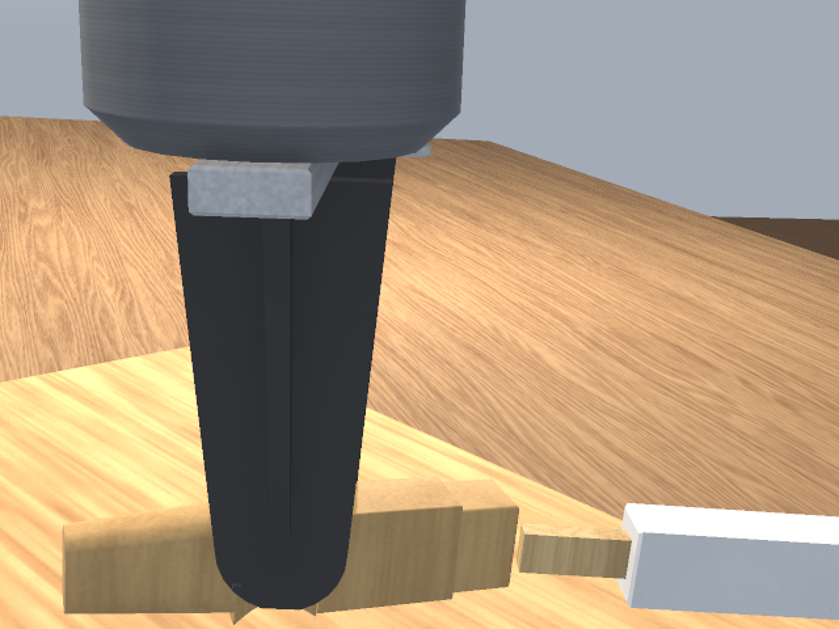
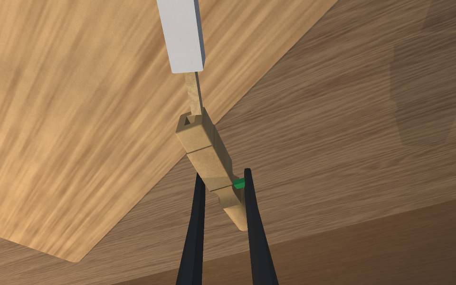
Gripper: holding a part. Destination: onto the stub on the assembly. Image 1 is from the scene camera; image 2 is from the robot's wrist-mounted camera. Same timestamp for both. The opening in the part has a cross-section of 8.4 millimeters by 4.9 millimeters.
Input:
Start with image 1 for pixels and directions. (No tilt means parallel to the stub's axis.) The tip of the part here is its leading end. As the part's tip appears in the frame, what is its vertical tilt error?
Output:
Tip tilted up
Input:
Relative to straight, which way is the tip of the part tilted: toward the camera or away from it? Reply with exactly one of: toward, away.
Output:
away
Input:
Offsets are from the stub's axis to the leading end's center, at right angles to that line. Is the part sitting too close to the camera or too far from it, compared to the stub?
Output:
Too far
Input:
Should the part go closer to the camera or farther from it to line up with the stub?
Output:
Closer
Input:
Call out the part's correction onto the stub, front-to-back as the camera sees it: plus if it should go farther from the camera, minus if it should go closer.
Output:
-2.8 mm
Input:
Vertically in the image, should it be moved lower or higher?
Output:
Lower
